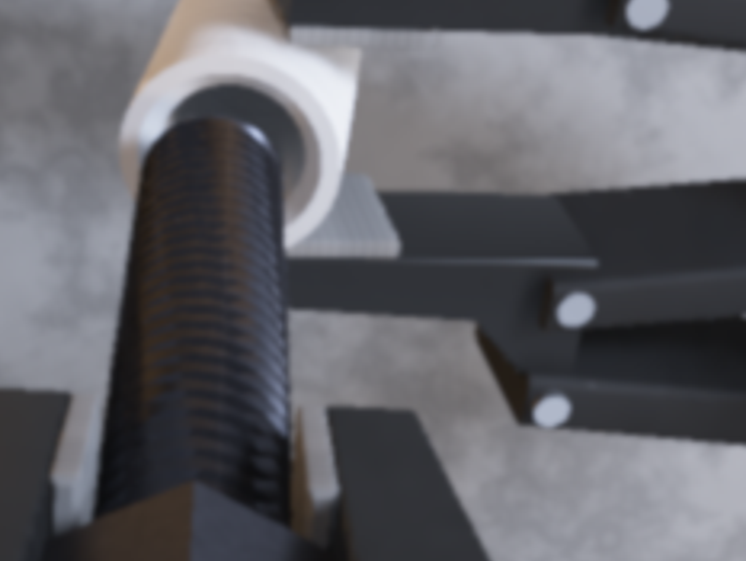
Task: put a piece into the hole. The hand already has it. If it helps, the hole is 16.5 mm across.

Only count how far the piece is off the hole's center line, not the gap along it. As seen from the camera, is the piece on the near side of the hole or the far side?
far
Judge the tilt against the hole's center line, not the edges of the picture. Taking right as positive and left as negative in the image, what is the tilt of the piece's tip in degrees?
-6.6°
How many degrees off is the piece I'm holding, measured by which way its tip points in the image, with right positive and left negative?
-6.6°
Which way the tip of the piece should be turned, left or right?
It should be turned to the right.
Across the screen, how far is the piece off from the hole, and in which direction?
1 mm to the left
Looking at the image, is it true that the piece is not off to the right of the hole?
Yes
